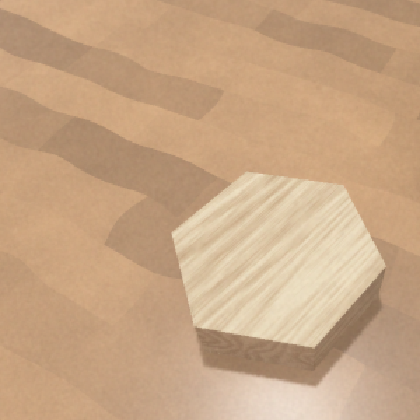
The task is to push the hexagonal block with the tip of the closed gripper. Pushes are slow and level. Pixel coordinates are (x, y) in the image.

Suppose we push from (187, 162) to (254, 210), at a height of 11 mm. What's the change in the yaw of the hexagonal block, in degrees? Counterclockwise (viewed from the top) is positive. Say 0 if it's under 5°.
-12
